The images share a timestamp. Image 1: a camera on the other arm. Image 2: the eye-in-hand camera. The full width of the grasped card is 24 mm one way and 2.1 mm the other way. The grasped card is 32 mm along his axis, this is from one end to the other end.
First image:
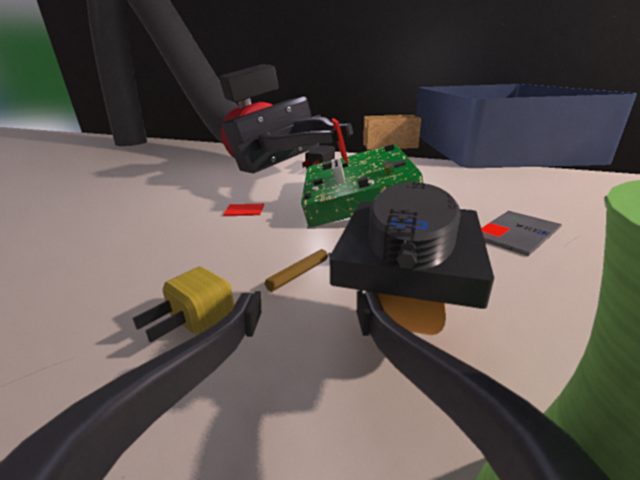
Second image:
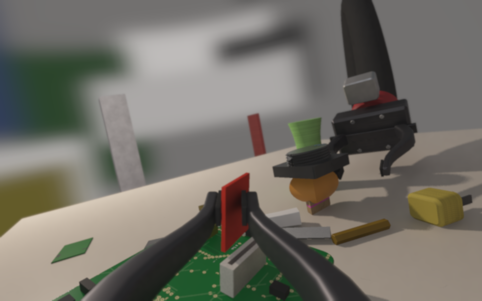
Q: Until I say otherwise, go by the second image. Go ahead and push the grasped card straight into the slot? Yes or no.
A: No. Roll the grasped card 6.9° clockwise, as seen from its back end. Shift the grasped card 0.0045 m right and 0.0070 m closer to the camera. Then guide it straight in.
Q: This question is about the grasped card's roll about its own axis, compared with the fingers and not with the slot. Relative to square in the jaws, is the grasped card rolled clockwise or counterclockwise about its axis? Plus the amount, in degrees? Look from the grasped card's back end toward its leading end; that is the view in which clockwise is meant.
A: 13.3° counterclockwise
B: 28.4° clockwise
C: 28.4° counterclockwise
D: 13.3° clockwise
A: B
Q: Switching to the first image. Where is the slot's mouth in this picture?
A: (336, 163)
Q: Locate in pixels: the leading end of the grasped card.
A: (345, 159)
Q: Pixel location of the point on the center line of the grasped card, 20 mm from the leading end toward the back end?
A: (338, 135)
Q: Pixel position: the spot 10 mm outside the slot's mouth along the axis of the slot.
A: (333, 151)
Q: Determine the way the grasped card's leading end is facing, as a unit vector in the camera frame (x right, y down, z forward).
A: [0.28, 0.85, 0.44]
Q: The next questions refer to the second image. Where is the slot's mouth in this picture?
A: (245, 250)
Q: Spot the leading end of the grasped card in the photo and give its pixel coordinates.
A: (235, 239)
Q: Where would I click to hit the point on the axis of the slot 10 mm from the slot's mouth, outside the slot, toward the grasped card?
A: (245, 231)
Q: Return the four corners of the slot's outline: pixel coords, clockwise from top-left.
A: (227, 263), (256, 238), (260, 239), (231, 265)
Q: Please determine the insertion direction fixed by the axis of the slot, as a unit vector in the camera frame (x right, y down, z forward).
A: [0.00, 0.98, 0.22]
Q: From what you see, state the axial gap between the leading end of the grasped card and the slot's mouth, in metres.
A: 0.0016
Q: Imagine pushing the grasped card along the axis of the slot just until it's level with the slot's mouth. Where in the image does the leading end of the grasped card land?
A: (235, 242)
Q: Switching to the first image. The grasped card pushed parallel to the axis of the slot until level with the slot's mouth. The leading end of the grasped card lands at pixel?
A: (345, 161)
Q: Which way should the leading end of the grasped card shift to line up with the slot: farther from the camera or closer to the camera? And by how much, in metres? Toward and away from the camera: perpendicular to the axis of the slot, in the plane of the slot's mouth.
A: 0.0033 m farther
